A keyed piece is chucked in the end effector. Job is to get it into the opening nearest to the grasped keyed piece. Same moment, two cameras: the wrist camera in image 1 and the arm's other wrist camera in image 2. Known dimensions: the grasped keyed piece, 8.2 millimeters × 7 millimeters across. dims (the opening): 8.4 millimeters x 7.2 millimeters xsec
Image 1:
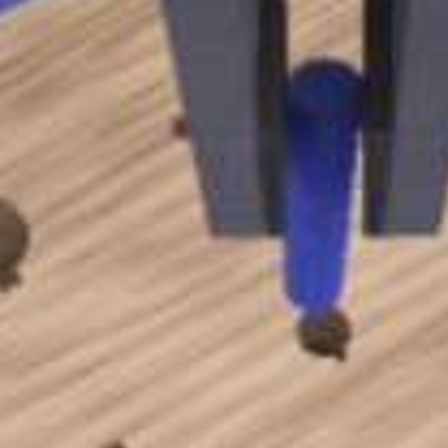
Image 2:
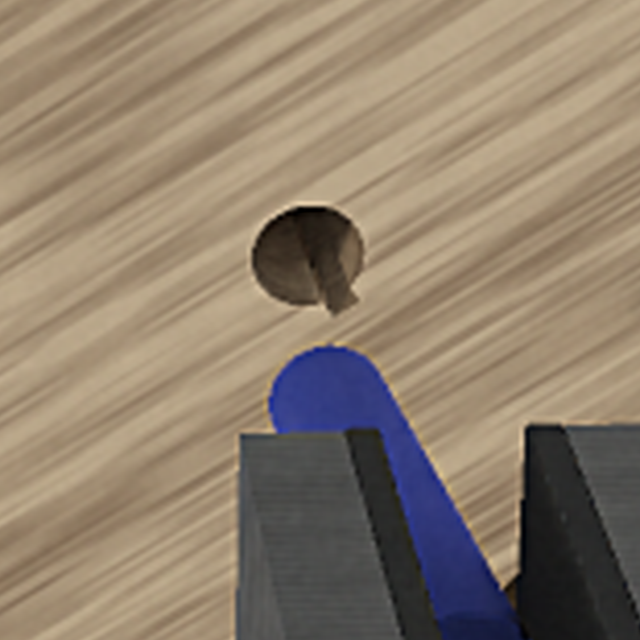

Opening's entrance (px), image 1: [323, 330]
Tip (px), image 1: [312, 285]
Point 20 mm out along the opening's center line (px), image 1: [329, 264]
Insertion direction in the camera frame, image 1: [0.02, 0.31, 0.95]
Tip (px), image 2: [327, 401]
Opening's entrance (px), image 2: [307, 256]
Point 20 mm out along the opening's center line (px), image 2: [373, 439]
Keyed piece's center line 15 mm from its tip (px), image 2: [386, 516]
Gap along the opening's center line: 15.3 mm
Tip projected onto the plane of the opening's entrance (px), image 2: [280, 263]
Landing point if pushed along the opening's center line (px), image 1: [310, 333]
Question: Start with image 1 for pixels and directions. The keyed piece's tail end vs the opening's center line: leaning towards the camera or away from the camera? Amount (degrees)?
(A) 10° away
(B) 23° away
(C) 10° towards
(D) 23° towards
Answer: A
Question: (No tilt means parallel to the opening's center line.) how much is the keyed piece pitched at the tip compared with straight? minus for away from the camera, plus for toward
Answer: +10°
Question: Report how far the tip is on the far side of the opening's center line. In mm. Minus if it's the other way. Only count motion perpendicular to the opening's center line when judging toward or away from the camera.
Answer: -0.6
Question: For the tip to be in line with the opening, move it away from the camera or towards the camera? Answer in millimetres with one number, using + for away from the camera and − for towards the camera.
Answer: +0.6
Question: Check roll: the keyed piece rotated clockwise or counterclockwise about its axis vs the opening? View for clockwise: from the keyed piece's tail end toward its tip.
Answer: Clockwise
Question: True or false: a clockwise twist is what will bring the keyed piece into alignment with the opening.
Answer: False
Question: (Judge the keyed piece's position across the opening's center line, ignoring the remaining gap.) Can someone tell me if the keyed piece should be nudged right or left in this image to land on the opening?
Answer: It should be nudged right.
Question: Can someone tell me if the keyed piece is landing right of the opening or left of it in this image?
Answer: It's landing left of it.
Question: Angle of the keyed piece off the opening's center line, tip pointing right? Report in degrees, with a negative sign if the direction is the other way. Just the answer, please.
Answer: 0
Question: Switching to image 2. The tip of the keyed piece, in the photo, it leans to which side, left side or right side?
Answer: left
